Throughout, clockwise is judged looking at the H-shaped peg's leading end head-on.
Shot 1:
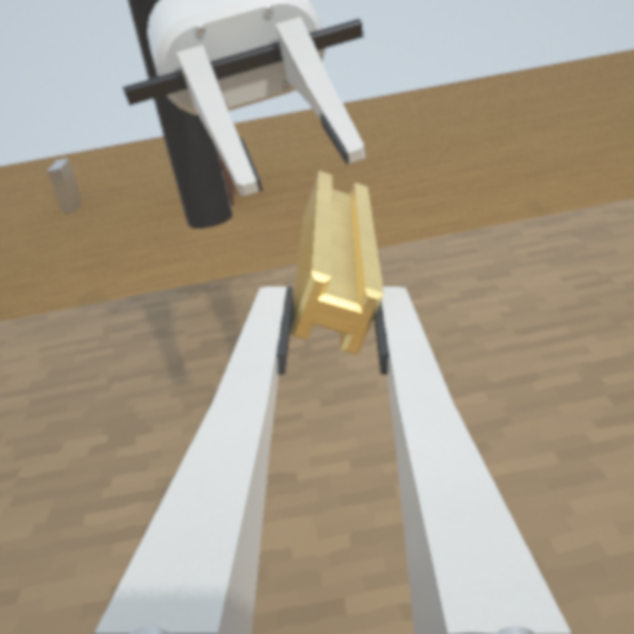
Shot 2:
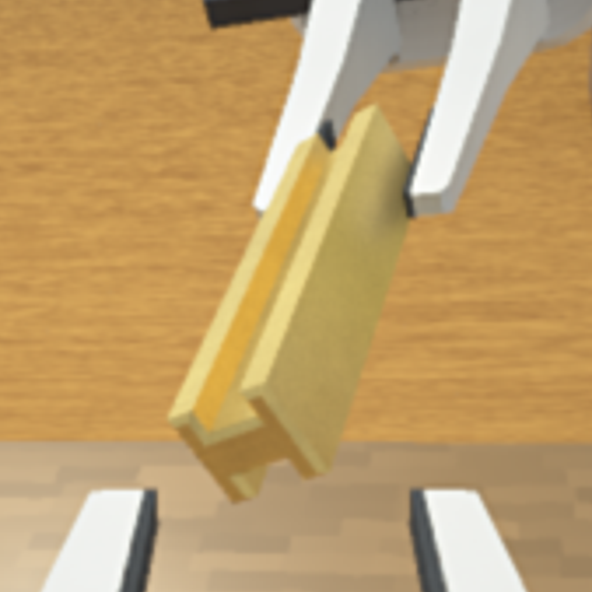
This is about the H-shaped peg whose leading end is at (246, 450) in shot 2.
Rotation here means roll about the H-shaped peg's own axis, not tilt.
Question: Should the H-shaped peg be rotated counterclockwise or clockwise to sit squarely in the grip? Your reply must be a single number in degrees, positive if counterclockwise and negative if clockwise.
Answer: -19
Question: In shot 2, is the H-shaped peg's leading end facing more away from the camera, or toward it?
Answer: toward
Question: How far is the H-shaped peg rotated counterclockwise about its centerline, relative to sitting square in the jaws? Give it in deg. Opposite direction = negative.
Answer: 19
